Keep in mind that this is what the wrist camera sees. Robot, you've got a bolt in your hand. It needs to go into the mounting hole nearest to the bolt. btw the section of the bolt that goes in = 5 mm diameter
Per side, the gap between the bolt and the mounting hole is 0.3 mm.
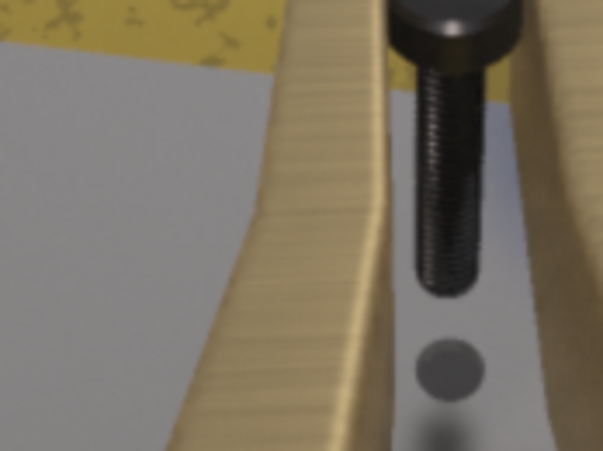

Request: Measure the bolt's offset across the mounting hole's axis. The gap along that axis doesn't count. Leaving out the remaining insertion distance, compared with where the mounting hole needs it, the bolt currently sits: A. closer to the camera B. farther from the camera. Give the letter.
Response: B
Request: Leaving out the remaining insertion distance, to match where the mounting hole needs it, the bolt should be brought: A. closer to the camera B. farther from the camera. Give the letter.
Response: A
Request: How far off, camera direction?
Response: 0.9 mm too far from the camera.
